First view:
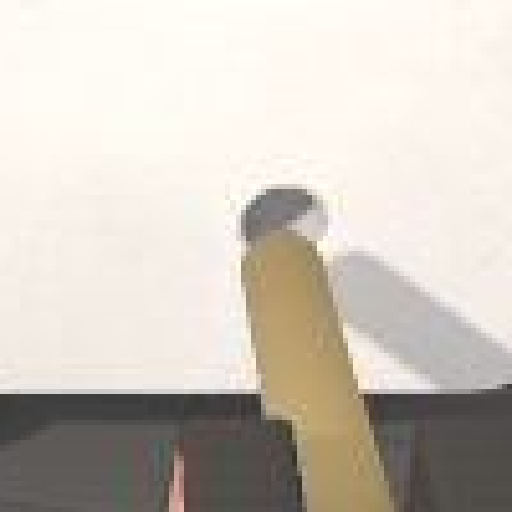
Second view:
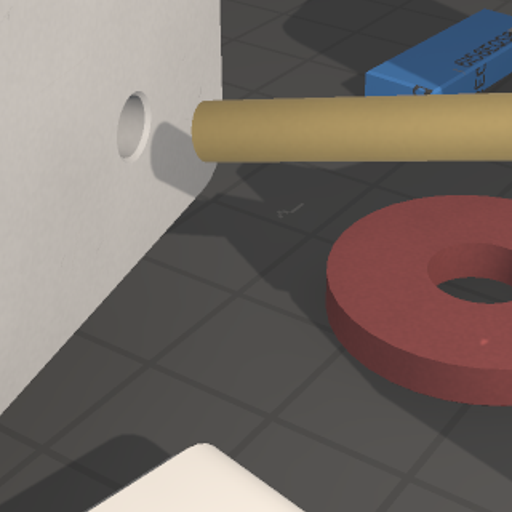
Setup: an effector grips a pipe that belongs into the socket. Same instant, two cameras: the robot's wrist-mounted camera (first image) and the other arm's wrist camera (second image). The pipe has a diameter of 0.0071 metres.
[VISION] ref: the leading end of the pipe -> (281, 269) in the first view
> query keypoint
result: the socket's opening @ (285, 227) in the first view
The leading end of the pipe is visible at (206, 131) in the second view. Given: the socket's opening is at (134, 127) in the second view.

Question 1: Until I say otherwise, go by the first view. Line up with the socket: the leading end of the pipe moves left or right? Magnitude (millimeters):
right, 0.9 mm
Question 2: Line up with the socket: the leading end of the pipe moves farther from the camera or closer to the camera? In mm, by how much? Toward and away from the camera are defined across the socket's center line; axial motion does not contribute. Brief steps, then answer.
The first view: tip at (281, 269), socket at (285, 227)
The second view: tip at (206, 131), socket at (134, 127)
Let g be the gap along the axis, d the offset away from the first view's camera, and s the offset to the right in the first view
s ≈ -0.9 mm
In the first view it looks 3.5 mm out along the axis: 0.52 g + 0.85 d = 3.5
In the second view it looks 8.1 mm out along the axis: 0.9 g + 0.28 d + 0.33 s = 8.1
Solving: g = 9.9 mm, d = -2.0 mm
So: farther, 2.0 mm
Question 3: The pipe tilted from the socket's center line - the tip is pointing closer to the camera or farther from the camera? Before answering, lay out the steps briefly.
Tip at (281, 269)
30 mm back along its center line: (316, 420)
If it were straight, that would be at (317, 492)
The difference has a component of 65.7 px closer to the camera
At about 11.03 px/mm, that's 65.7 / 11.03 = 6.0 mm
Its back end leans asin(6.0 / 30) = 12° that way, so its tip points farther from the camera
So: farther
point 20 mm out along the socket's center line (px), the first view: (307, 354)
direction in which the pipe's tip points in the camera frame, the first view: [0.01, -0.34, 0.94]
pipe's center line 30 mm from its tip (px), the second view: (458, 127)
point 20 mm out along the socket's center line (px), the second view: (292, 155)
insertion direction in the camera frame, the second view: [-0.96, -0.17, 0.24]
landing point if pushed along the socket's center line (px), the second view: (128, 117)
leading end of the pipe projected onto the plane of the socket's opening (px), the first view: (272, 210)
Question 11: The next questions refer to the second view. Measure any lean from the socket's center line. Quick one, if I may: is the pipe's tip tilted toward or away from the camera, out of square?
Away
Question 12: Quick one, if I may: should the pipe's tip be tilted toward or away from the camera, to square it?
Toward
